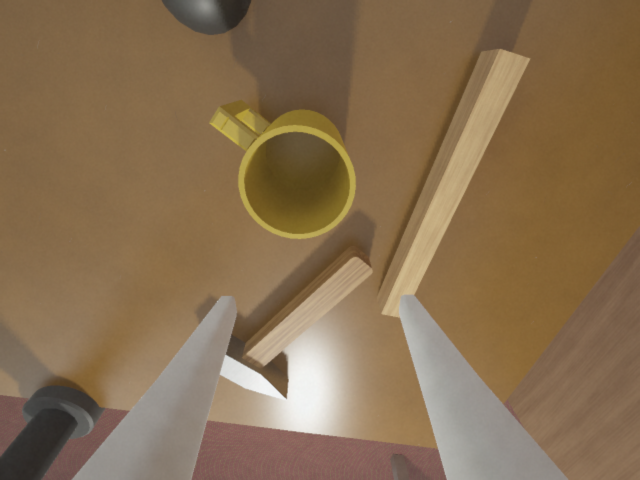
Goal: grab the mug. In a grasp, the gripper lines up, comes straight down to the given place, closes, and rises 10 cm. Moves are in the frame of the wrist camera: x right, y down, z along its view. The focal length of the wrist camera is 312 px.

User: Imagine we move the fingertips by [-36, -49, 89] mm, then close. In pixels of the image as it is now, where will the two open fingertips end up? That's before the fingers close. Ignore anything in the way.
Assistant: [219, 211] and [318, 210]

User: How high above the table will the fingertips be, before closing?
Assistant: 75 mm

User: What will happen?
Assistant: A finger hits the mug on the way in.
